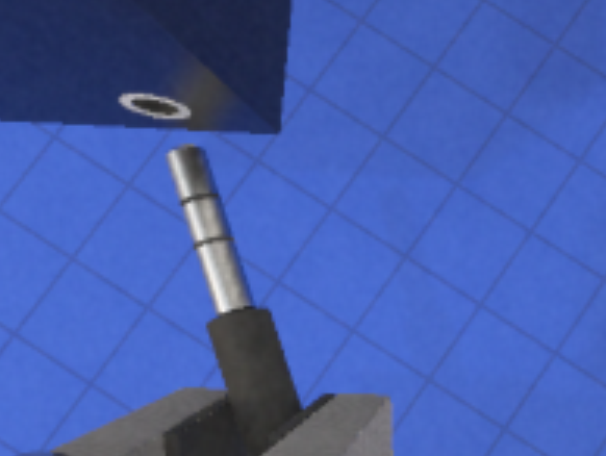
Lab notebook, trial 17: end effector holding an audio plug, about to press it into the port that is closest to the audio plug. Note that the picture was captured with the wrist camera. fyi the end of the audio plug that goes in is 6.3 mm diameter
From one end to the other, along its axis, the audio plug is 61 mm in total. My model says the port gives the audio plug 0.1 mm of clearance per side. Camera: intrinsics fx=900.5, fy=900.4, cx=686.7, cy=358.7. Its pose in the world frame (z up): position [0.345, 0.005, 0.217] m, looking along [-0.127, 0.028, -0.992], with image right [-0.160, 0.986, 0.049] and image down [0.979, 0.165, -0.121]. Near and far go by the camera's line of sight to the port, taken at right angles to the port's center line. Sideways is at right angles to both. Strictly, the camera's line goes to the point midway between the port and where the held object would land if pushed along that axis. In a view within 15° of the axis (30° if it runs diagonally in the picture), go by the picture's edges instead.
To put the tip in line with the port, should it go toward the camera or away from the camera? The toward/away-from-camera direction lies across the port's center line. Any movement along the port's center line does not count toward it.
Toward

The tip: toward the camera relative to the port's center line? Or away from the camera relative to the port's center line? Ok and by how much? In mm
Away, 13.1 mm

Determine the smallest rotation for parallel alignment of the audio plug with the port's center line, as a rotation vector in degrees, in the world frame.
[1, -6, -20]

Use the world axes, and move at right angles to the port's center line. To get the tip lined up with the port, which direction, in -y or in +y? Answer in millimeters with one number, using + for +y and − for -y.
2.3

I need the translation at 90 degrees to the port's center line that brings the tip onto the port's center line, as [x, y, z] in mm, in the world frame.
[-0.3, 2.3, 13.6]

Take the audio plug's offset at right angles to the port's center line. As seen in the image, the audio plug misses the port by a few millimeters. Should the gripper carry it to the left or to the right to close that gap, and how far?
To the left, 4.5 mm

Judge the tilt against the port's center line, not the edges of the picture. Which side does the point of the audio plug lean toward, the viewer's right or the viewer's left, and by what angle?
The viewer's left, 21°

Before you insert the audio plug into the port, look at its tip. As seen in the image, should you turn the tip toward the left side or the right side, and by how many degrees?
The right side, 21 degrees

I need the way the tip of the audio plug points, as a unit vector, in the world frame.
[-0.88, -0.46, 0.11]

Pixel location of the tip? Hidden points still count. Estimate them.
(183, 148)

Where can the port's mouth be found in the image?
(155, 106)

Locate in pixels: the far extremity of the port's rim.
(155, 113)

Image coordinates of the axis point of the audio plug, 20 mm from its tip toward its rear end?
(220, 261)

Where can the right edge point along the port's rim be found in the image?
(180, 111)

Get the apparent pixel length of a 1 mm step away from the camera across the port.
2.1

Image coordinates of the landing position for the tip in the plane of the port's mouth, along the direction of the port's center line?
(184, 137)

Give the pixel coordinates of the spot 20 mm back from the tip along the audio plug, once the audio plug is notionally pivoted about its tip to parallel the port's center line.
(171, 264)
